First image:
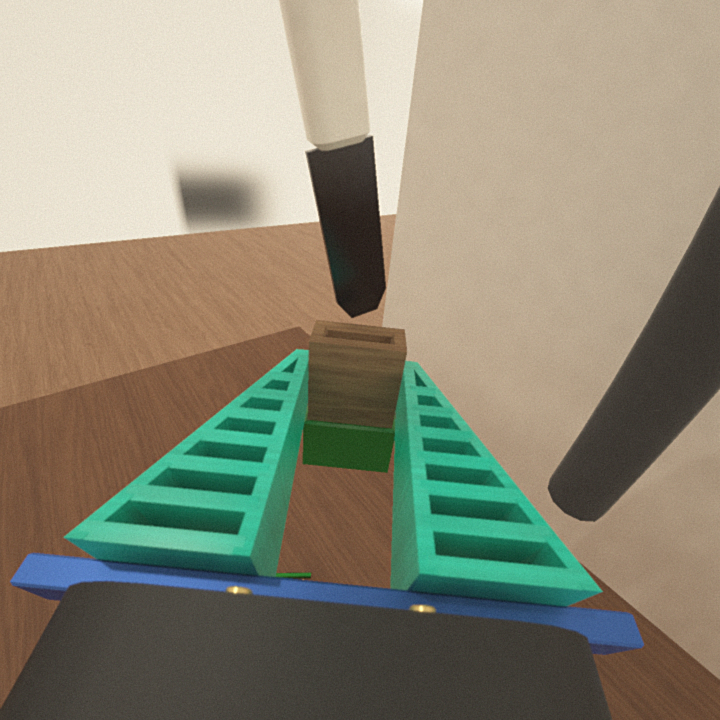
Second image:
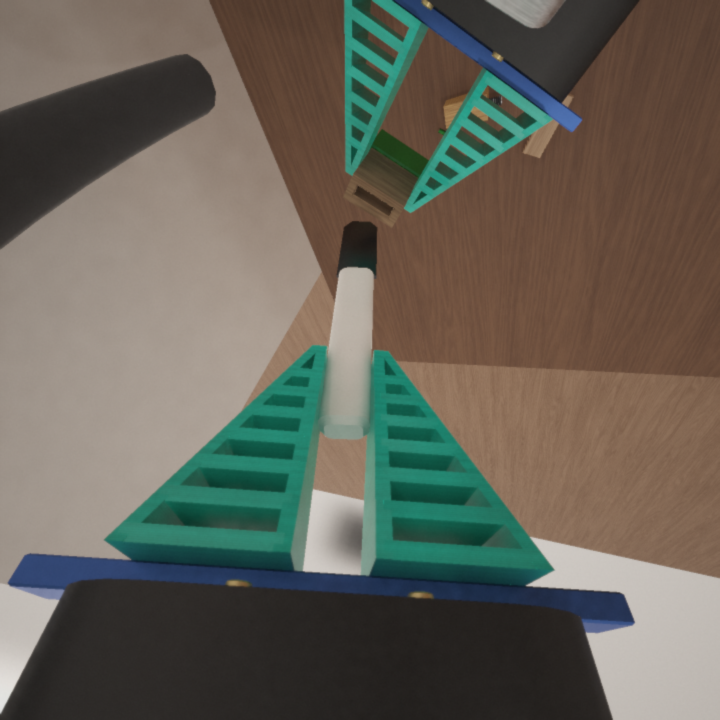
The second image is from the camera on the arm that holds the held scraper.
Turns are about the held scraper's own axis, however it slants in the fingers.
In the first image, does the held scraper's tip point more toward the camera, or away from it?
Away
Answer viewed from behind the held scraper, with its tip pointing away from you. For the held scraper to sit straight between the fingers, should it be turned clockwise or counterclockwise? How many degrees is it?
Clockwise, 5°
